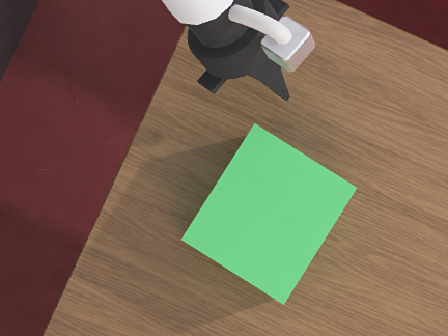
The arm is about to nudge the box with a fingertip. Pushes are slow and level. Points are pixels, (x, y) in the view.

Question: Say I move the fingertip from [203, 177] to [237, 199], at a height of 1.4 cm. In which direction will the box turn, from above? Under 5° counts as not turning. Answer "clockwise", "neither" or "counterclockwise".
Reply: neither
